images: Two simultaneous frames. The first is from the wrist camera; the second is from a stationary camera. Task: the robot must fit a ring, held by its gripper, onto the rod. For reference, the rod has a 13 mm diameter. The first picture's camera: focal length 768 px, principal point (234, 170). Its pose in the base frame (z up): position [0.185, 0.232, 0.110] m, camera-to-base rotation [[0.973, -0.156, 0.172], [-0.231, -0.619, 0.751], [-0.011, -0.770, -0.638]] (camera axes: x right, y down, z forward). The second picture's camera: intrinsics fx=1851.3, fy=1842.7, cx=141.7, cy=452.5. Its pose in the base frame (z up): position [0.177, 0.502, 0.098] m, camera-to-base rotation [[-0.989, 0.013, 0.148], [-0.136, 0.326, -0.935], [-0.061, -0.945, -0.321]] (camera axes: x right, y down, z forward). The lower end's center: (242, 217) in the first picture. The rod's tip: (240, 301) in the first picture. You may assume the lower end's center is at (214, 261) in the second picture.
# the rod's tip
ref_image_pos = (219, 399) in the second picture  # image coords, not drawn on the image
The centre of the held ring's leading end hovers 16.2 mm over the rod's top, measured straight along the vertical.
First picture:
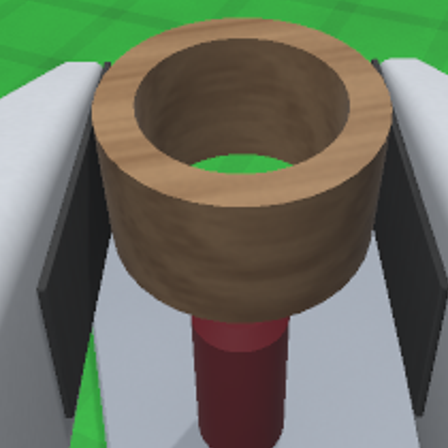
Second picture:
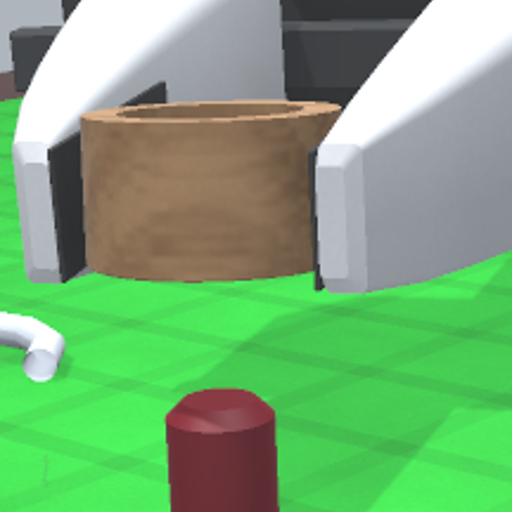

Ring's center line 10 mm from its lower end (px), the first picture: (241, 152)
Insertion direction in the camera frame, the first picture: [0.01, 0.77, 0.64]
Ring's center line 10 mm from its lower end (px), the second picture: (211, 174)
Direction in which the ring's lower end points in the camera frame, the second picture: [0.04, 0.97, 0.26]
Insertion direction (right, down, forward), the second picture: [0.06, 0.95, 0.32]
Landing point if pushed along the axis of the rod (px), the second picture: (220, 395)
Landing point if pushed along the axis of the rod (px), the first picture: (242, 310)

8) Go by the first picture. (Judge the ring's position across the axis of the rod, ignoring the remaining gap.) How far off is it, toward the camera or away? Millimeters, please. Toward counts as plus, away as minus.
+1.4 mm

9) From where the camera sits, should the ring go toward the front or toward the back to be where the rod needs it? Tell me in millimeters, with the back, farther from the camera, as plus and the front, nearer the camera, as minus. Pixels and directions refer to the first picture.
+1.4 mm

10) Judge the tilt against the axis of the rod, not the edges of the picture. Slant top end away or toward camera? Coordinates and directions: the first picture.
away

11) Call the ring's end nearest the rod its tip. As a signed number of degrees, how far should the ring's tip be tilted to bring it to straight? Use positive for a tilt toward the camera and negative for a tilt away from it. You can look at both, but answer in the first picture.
+4°

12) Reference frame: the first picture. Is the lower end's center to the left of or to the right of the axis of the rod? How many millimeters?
0.3 mm right

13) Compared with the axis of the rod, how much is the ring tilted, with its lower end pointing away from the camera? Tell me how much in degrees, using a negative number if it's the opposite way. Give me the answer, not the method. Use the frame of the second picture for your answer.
-4
